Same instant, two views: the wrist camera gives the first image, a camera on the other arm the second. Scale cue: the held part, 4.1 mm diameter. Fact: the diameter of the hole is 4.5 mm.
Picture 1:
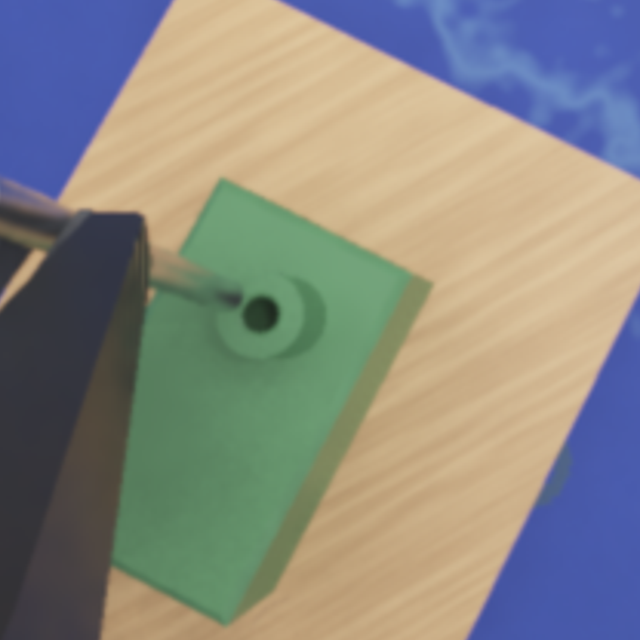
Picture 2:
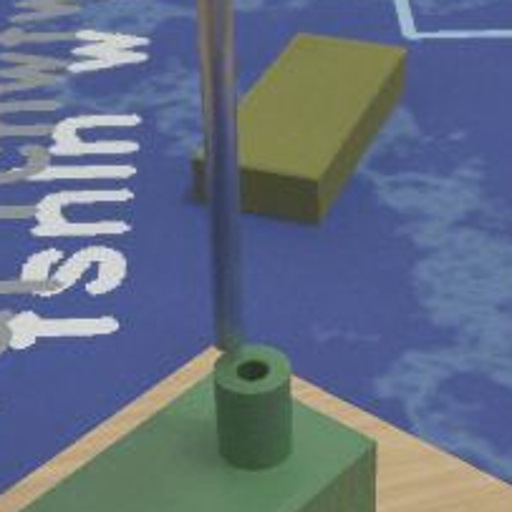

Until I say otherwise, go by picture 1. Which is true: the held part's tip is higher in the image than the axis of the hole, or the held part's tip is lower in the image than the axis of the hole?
Higher
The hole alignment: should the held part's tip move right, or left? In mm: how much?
Right, 4 mm
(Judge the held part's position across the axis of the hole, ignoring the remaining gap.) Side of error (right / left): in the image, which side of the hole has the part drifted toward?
Left
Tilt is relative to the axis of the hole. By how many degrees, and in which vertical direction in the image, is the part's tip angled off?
3° down
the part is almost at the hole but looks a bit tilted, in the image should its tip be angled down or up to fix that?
its tip should be angled up.
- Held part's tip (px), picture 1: [226, 295]
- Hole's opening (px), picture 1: [259, 314]
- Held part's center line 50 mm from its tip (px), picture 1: [65, 233]
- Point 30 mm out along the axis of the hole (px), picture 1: [184, 306]
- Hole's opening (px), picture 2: [251, 368]
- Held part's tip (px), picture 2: [229, 343]
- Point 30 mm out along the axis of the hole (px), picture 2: [241, 170]
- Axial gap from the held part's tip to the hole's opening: 2 mm
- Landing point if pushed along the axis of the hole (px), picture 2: [230, 355]
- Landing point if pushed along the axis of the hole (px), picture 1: [230, 295]
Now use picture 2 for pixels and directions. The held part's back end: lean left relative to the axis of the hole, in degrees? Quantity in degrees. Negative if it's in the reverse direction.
-1
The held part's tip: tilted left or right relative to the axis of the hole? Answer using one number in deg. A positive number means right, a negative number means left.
-1
